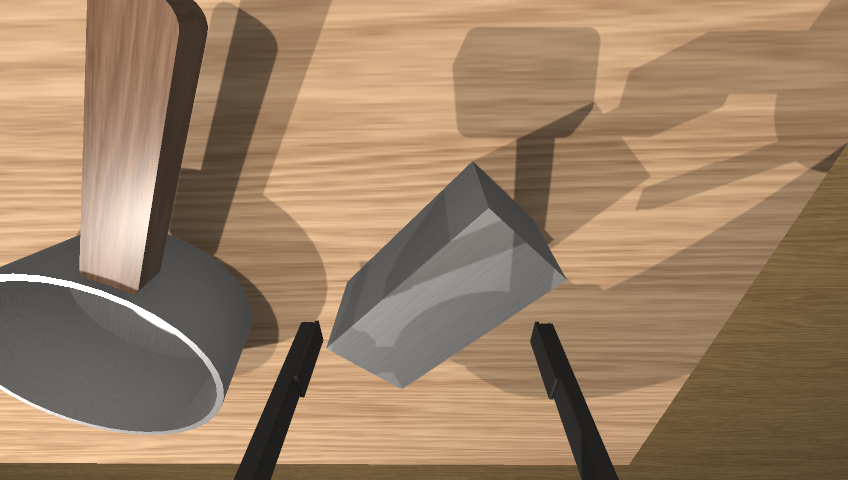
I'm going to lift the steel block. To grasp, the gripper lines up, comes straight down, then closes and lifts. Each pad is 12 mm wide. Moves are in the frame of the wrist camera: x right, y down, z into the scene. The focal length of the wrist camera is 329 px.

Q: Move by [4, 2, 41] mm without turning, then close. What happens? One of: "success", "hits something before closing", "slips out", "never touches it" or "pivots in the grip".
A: hits something before closing

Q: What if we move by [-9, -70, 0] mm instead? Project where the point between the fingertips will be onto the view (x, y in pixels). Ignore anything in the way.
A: [403, 156]

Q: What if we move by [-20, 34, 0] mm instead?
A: [376, 415]

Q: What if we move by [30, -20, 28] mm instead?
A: [487, 274]
